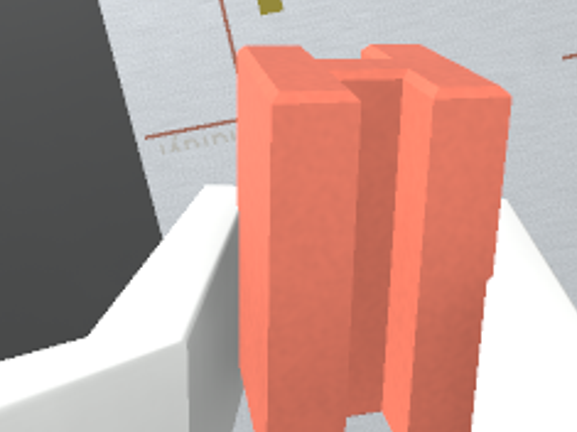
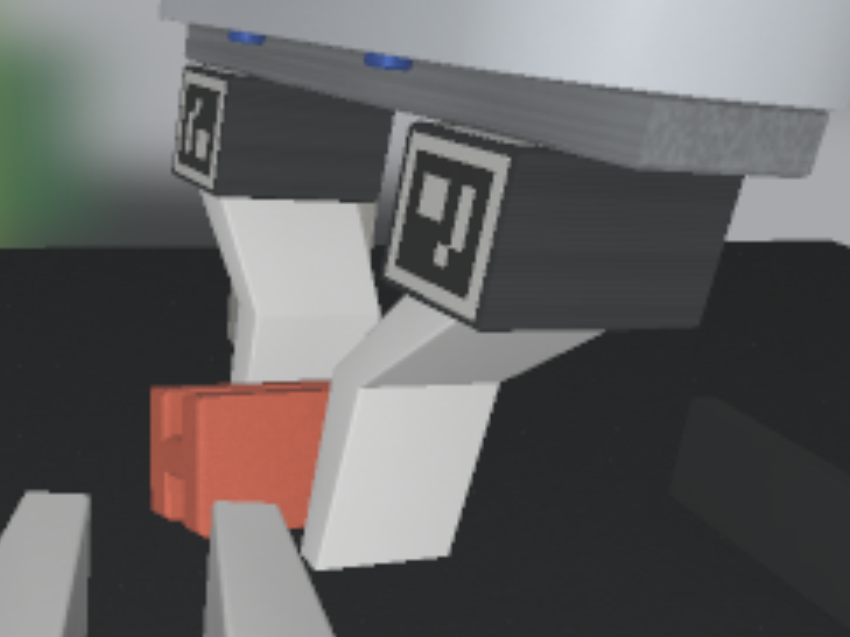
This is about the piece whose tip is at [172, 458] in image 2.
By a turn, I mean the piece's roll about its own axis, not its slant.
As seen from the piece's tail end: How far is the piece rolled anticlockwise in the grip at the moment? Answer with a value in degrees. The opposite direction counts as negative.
-17
